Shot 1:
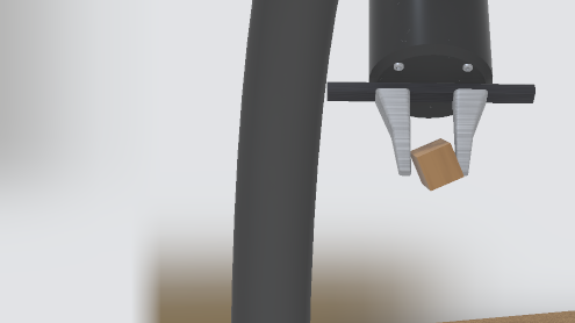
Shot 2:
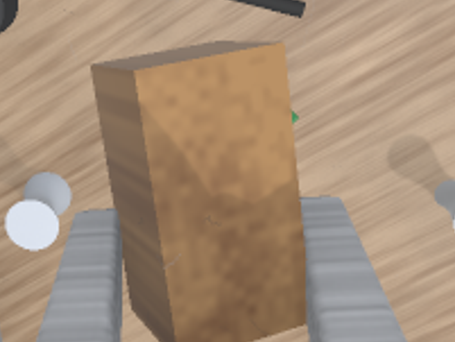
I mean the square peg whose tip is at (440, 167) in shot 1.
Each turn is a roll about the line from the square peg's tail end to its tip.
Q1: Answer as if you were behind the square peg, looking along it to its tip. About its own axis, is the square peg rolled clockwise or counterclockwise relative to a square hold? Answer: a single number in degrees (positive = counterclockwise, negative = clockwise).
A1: -23
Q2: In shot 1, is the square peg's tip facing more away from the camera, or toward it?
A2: toward
